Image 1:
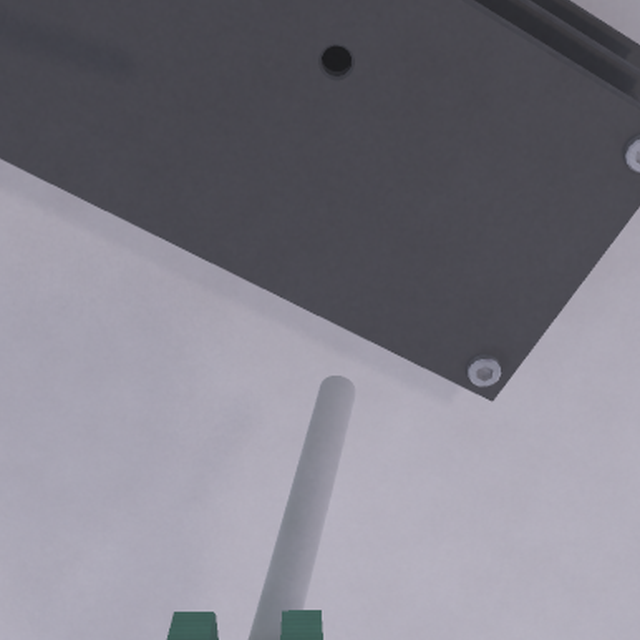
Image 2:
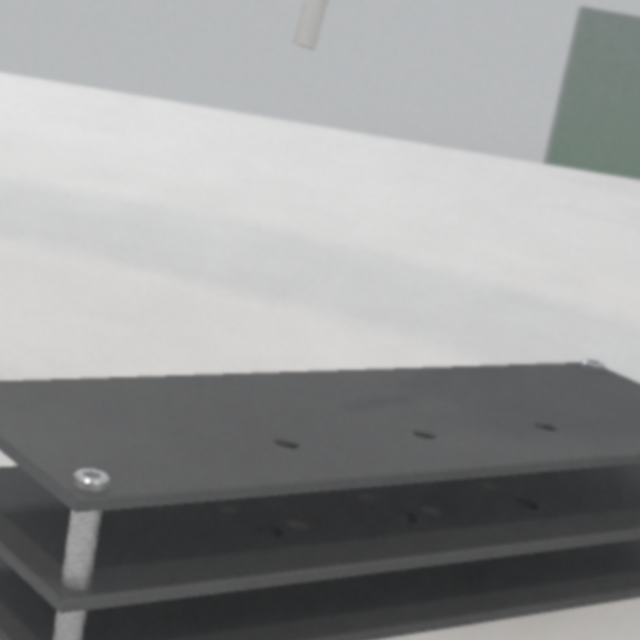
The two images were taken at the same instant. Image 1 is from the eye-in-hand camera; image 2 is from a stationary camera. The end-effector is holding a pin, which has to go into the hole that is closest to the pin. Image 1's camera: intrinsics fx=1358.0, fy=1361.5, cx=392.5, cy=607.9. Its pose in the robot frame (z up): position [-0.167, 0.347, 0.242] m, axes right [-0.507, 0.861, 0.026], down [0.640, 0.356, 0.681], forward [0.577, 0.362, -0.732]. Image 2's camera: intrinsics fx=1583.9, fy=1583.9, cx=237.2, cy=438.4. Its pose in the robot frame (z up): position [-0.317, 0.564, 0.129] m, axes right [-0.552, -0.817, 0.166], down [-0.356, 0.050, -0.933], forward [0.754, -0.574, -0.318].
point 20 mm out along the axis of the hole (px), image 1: x=336, y=117
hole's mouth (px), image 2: x=287, y=443
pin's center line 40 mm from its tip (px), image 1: x=280, y=608
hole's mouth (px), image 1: x=336, y=62
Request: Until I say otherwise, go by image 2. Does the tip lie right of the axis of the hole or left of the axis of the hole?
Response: left
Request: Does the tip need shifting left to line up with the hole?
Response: no
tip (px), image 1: x=338, y=390
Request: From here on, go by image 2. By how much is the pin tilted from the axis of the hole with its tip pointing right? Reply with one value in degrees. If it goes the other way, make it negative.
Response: -5
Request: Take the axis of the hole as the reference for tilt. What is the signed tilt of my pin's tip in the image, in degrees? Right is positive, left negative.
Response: -5°
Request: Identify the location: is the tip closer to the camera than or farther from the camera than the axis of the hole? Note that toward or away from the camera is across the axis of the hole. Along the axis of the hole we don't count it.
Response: farther
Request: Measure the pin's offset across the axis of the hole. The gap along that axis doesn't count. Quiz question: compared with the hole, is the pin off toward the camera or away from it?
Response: Away from it
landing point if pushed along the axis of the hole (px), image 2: x=235, y=427
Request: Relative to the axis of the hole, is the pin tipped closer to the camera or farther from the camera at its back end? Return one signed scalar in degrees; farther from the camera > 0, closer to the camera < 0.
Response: 6
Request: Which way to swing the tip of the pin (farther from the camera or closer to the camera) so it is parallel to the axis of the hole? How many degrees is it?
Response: farther, 6°
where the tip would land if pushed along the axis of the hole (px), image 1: x=339, y=131
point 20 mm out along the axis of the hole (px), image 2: x=306, y=342
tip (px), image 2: x=303, y=47
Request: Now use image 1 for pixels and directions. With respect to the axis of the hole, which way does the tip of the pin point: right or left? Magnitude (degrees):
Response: right, 8°
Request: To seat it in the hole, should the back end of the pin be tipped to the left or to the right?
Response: right
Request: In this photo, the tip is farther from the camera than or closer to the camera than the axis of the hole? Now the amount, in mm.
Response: farther, 10.8 mm
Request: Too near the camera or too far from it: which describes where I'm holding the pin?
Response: Too far from it.
